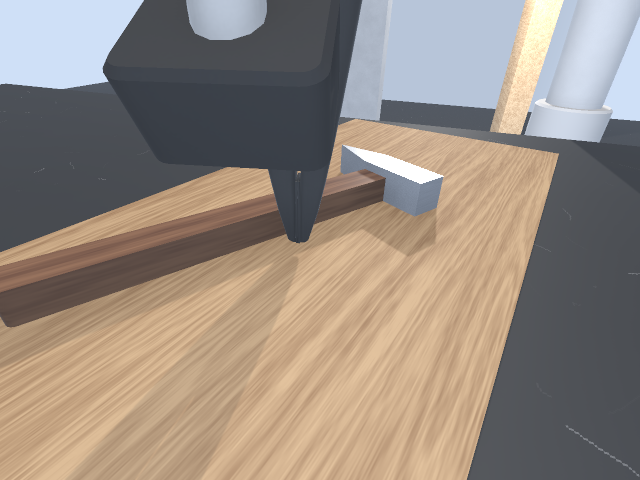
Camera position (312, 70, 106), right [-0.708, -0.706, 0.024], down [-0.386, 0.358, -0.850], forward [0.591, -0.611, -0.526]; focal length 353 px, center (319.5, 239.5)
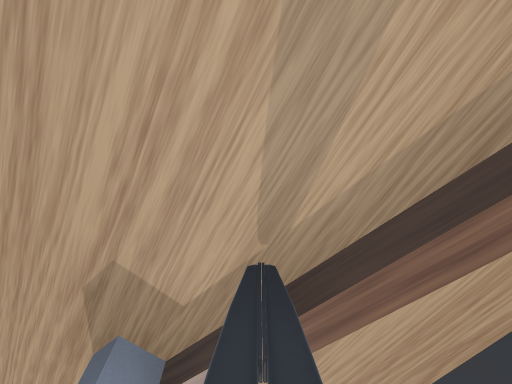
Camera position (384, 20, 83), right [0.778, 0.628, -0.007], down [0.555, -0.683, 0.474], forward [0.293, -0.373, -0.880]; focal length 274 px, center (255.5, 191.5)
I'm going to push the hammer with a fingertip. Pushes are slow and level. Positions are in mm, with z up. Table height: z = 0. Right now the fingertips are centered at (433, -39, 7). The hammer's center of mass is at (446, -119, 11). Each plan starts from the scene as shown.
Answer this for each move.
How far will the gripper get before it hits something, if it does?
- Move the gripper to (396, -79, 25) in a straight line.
All the way
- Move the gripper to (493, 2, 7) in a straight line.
About 10 mm
